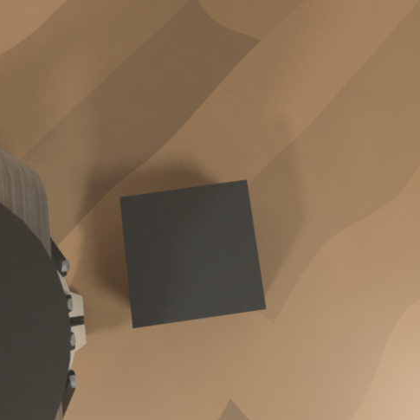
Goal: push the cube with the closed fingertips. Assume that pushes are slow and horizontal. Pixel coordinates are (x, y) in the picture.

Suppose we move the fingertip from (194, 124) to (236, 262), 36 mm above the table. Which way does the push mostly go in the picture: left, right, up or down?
down

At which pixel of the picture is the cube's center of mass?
(196, 256)

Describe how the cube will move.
It slides, and turns clockwise by about 50° (seen from above).
